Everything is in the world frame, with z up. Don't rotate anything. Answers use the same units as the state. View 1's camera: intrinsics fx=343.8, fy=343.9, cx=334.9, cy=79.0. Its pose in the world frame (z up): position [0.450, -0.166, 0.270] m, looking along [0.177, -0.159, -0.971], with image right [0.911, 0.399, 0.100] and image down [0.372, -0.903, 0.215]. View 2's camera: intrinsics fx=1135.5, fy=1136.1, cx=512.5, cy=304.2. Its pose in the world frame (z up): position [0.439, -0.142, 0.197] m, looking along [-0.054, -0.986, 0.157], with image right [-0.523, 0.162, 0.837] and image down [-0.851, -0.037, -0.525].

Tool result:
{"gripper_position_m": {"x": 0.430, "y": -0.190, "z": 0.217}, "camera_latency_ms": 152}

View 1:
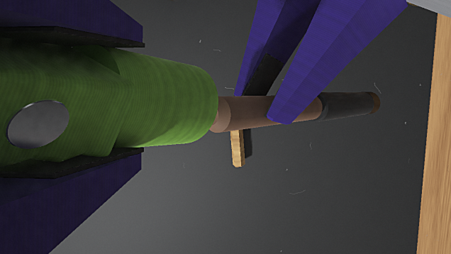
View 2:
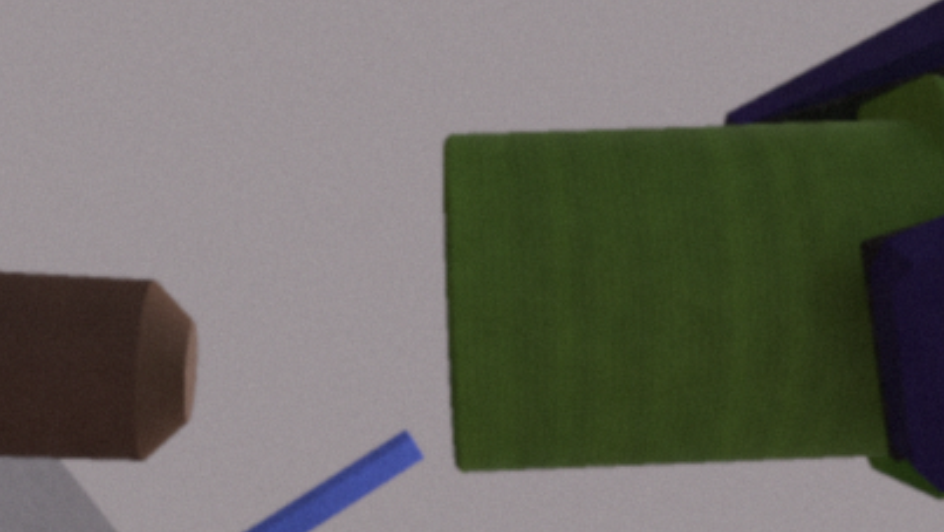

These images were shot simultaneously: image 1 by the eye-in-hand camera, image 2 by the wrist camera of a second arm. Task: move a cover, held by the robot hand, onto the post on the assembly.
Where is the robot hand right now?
{"x": 0.430, "y": -0.190, "z": 0.217}
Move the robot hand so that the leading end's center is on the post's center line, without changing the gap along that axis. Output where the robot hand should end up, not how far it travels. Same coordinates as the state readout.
{"x": 0.427, "y": -0.195, "z": 0.215}
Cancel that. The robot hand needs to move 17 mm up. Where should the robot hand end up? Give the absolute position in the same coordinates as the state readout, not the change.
{"x": 0.430, "y": -0.190, "z": 0.234}
